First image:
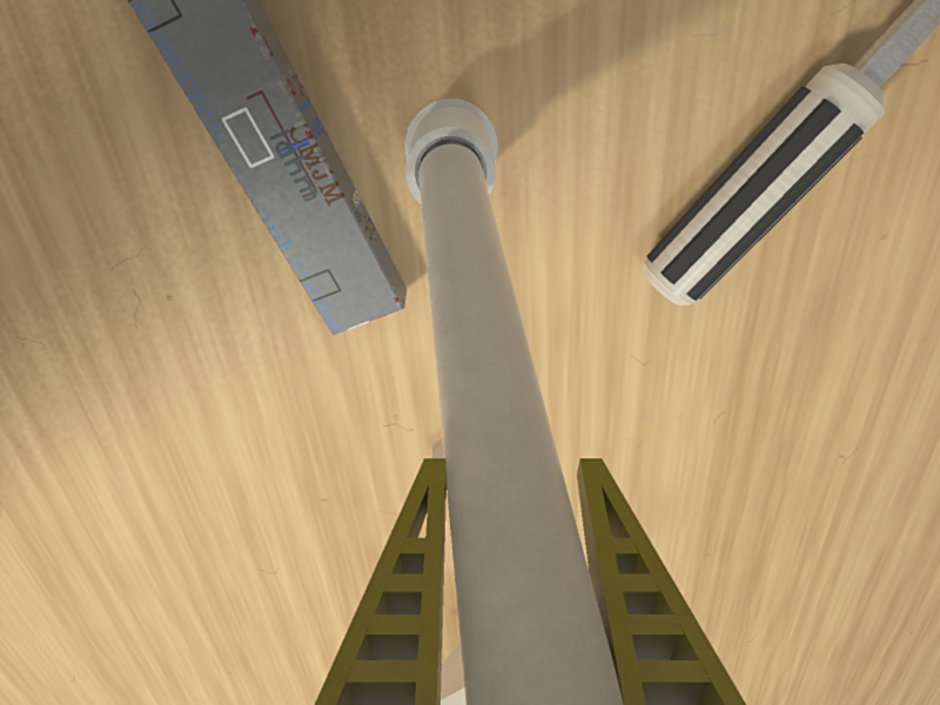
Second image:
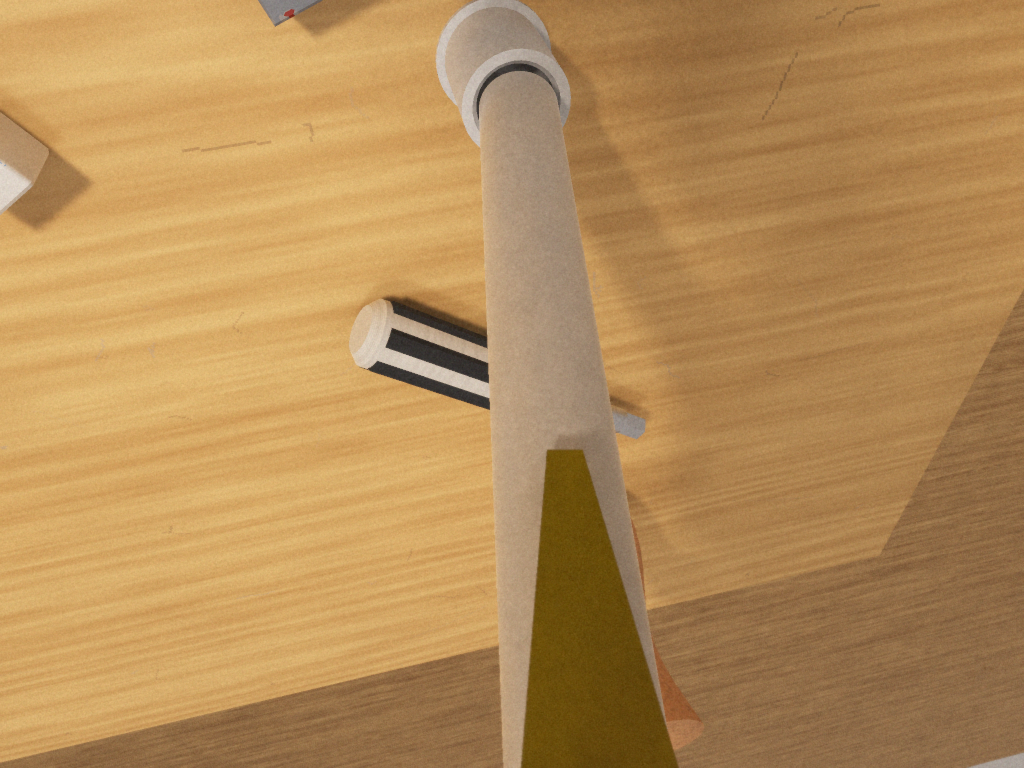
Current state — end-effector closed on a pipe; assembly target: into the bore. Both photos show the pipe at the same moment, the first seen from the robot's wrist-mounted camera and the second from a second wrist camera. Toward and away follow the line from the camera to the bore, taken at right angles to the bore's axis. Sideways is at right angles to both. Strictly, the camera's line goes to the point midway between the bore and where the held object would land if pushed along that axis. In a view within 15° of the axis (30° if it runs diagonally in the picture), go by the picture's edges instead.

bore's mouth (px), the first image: (450, 173)
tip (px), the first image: (450, 175)
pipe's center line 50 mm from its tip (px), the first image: (470, 284)
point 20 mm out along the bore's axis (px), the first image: (450, 197)
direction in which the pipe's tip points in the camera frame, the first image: [-0.10, -0.66, 0.75]
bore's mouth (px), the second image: (516, 106)
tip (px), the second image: (518, 109)
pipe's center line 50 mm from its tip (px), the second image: (534, 265)
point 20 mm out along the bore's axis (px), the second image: (538, 150)
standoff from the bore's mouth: 1.6 mm
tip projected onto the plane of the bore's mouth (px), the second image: (516, 106)
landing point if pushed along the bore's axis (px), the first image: (450, 173)
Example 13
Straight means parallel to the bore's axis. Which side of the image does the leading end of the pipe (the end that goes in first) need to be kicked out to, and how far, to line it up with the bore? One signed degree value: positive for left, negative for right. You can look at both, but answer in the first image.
-5°
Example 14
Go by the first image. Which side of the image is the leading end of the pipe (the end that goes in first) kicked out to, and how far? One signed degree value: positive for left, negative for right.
5°
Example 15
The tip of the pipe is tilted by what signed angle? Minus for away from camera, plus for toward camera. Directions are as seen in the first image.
+9°
